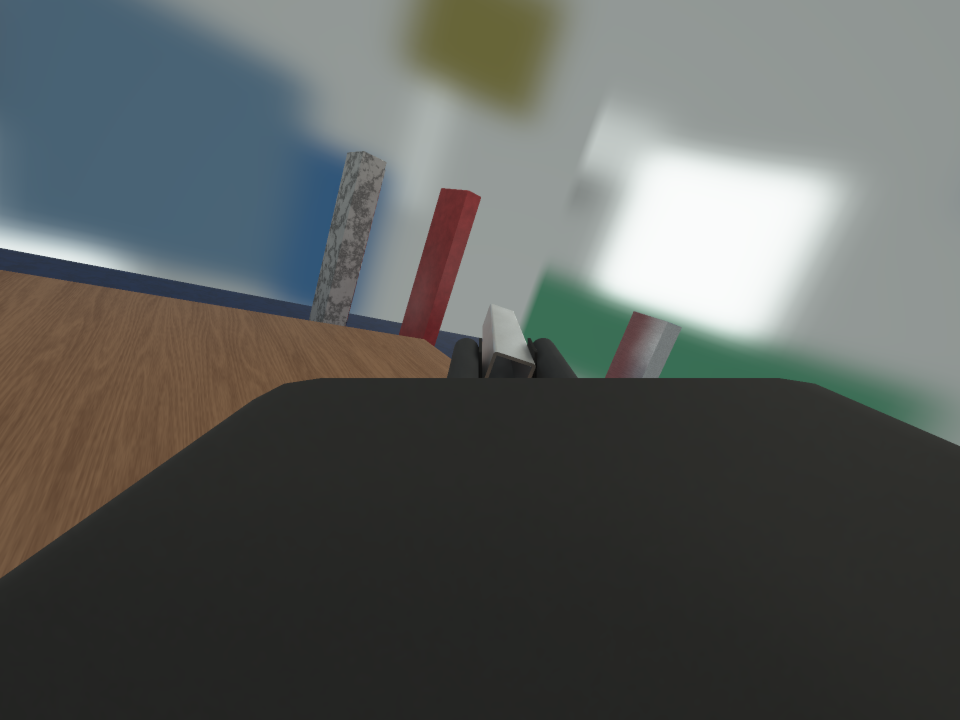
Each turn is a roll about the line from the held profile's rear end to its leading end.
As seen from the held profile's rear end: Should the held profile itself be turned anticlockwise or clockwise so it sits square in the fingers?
anticlockwise
